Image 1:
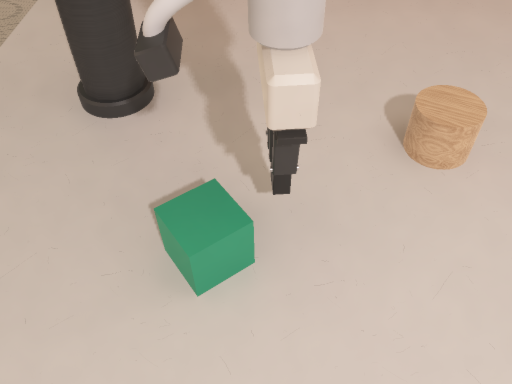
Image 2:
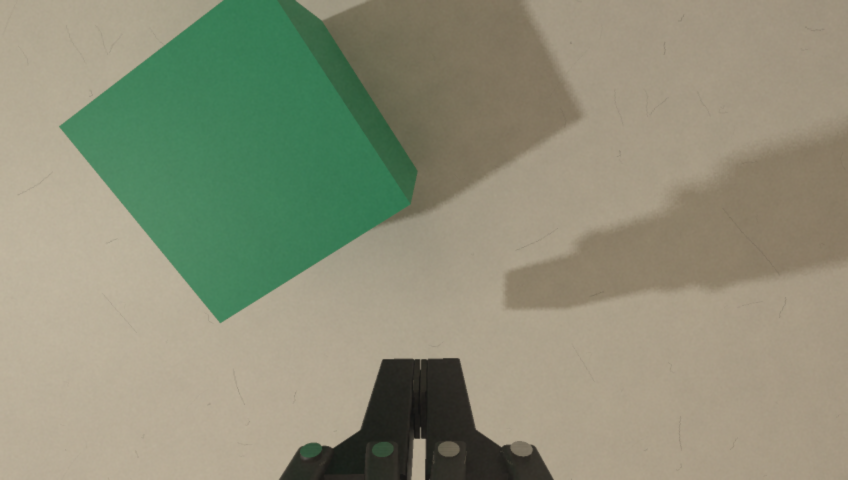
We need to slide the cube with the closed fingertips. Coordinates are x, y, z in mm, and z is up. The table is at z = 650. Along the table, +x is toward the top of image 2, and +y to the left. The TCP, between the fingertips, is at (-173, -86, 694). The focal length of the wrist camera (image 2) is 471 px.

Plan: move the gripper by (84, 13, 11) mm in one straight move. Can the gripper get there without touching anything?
No

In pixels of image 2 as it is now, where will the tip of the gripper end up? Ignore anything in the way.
(364, 84)

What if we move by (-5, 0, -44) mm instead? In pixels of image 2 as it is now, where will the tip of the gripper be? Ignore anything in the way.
(423, 328)

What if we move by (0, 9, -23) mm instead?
(398, 343)

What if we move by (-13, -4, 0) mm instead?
(433, 417)

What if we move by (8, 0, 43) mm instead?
(416, 466)
